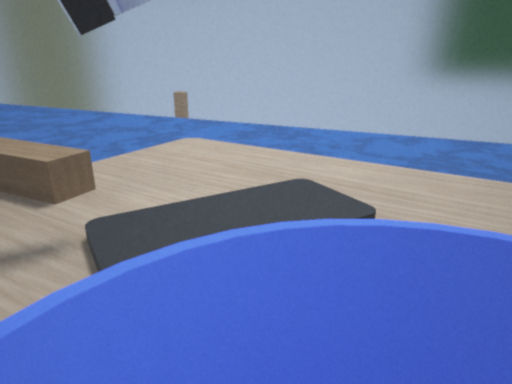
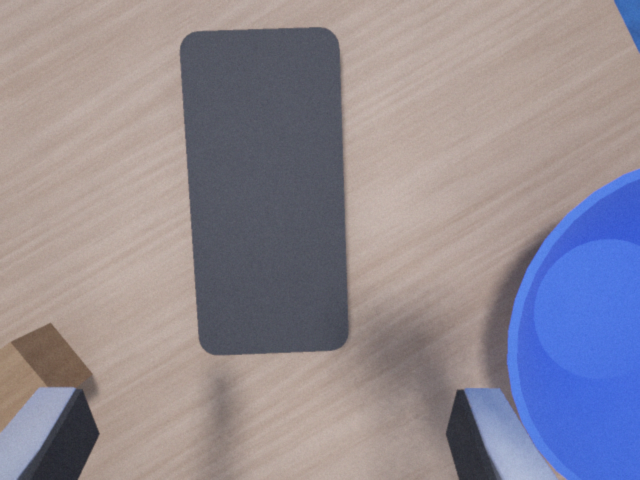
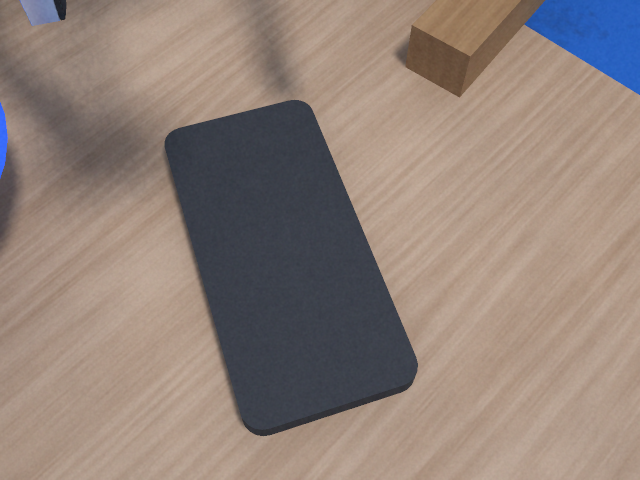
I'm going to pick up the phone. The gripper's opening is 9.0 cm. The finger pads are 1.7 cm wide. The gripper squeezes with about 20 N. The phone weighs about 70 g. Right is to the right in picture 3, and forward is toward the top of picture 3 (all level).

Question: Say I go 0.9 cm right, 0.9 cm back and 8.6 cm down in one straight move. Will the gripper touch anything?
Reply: No
